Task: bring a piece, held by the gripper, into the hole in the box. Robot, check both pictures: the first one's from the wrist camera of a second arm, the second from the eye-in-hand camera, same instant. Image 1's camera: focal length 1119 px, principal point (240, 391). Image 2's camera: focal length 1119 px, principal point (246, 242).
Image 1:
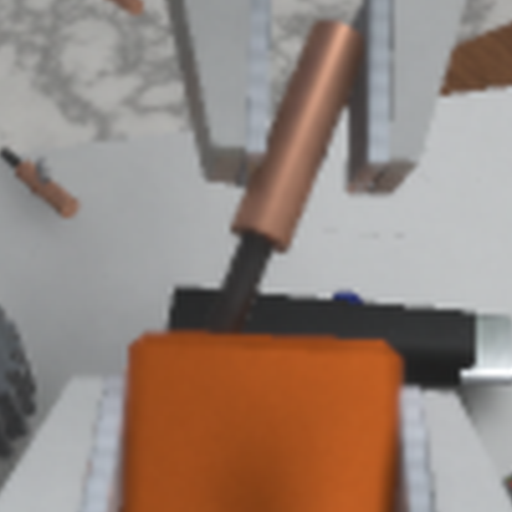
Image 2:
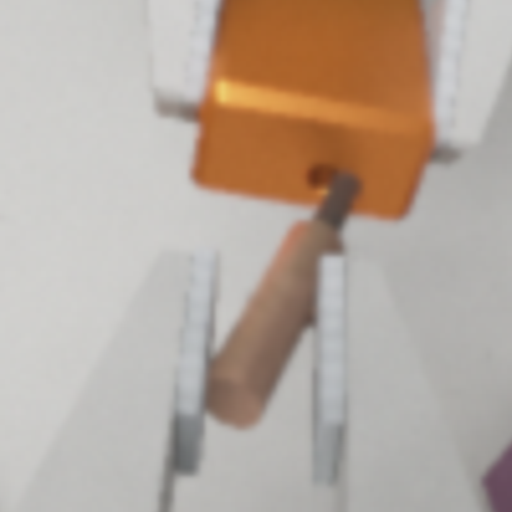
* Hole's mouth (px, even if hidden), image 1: (247, 346)
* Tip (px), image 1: (220, 335)
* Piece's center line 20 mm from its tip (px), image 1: (292, 155)
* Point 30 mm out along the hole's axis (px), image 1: (260, 57)
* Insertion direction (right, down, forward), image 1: [-0.04, 0.99, -0.10]
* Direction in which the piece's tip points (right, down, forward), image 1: [-0.36, 0.92, -0.13]
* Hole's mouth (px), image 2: (322, 177)
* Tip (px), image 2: (348, 184)
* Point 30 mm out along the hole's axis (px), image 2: (320, 387)
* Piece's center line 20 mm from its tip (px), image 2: (283, 303)
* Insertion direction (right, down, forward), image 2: [0.06, -0.67, 0.74]
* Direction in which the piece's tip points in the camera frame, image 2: [0.38, -0.61, 0.70]
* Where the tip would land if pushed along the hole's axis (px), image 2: (348, 178)
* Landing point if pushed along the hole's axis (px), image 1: (219, 344)
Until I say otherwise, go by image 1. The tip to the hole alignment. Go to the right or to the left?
Right
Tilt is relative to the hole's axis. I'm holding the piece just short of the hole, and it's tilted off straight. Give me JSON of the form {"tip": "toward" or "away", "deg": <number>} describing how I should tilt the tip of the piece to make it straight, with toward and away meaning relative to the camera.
{"tip": "away", "deg": 2}
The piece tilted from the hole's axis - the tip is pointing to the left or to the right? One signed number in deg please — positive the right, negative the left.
-19
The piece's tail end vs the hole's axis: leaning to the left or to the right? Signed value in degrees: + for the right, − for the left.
+19
